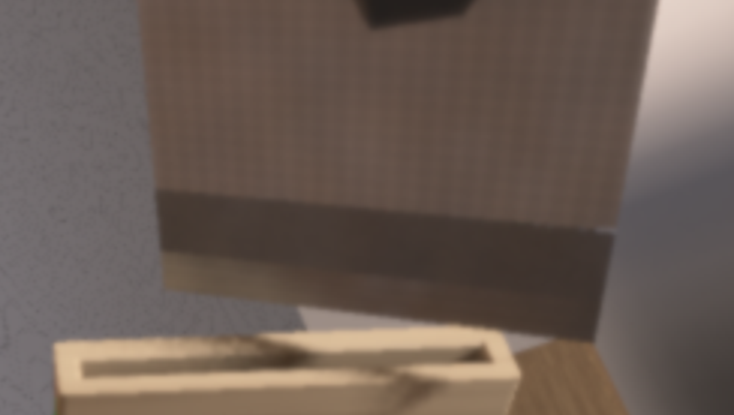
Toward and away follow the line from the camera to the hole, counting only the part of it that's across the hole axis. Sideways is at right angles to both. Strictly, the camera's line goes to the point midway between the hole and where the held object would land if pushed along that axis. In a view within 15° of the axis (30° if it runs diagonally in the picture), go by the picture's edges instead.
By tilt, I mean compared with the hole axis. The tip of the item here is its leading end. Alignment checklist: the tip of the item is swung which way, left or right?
right
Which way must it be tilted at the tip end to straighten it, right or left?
left
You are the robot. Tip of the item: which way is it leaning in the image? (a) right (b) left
a
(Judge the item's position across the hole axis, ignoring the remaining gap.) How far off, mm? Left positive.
-5 mm
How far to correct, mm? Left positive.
5 mm
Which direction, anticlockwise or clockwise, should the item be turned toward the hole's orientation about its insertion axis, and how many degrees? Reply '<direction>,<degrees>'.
anticlockwise,22
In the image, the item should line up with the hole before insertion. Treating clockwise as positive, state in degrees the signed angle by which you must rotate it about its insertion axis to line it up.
-22°
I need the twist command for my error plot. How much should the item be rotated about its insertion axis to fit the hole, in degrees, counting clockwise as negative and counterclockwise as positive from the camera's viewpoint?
22°
